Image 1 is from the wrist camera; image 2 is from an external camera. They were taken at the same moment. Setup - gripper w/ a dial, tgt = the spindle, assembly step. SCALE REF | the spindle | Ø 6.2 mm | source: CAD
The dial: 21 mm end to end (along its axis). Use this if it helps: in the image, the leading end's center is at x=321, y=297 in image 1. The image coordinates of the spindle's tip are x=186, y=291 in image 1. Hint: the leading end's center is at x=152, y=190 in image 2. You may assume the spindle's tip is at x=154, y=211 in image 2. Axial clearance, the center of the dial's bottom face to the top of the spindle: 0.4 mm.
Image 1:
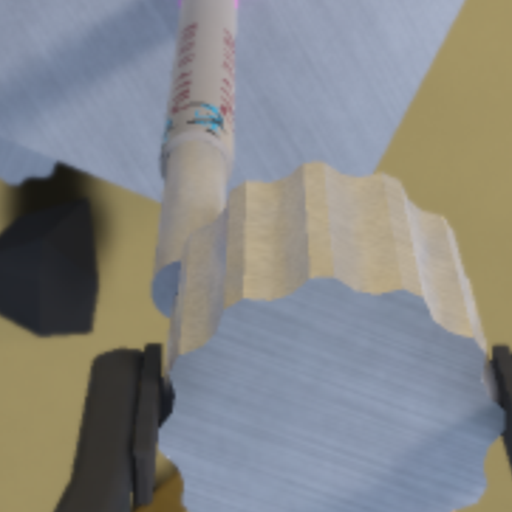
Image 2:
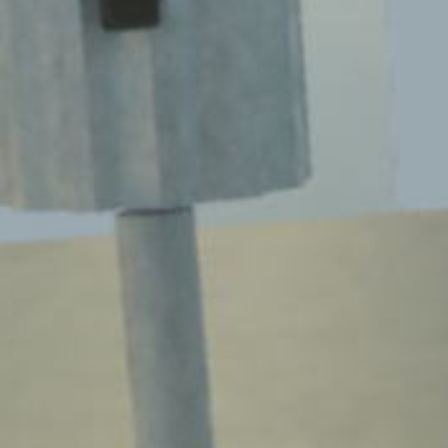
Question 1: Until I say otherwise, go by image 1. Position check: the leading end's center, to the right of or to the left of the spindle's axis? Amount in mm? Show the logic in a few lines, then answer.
Leading end at x=321, y=297, spindle at x=186, y=291
Gap along the axis ≈ 0.4 mm
Pushed straight on, it lands at x=321, y=295
Its miss has a component of 134.6 px to the right
Scale that way ≈ 11.39 px/mm
Offset = 134.6 / 11.39 = 11.8 mm
Final answer: 11.8 mm right

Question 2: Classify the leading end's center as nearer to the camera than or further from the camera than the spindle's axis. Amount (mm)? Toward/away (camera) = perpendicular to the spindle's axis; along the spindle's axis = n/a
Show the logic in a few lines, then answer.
Image 1: leading end at x=321, y=297, spindle at x=186, y=291
Image 2: leading end at x=152, y=190, spindle at x=154, y=211
Let g be the gap along the axis, d the offset away from image 1's camera, and s the offset to the right in image 1
s ≈ 11.8 mm
In image 1 it looks -0.3 mm out along the axis: 0.45 g + 0.89 d - 0.09 s = -0.3
In image 2 it looks 1.7 mm out along the axis: 0.99 g + 0.01 d + 0.11 s = 1.7
Solving: g = 0.4 mm, d = 0.7 mm
Final answer: 0.7 mm further

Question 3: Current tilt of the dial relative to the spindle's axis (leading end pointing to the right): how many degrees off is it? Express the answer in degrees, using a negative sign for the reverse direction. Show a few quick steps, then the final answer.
Leading end at x=321, y=297
20 mm back along its center line: x=330, y=421
If it were straight, that would be at x=333, y=418
The difference has a component of 3.0 px to the left
At about 13.19 px/mm, that's 3.0 / 13.19 = 0.2 mm
Its tail end leans asin(0.2 / 20) = 1° that way, so its leading end points to the right
Final answer: 1

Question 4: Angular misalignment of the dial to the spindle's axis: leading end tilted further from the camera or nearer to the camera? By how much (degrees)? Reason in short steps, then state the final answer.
If it were straight, the dial would be seen about 27° from end-on
It's seen about 28° from end-on
Its tail end leans 28 - 27 = 1° further from the camera, so its leading end points nearer to the camera
Final answer: 1 deg nearer
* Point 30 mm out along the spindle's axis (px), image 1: x=171, y=486
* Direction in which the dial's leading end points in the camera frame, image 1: [-0.01, -0.38, 0.92]
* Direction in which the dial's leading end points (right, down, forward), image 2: [0.08, 0.98, 0.18]
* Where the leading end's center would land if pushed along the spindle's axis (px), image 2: x=152, y=194
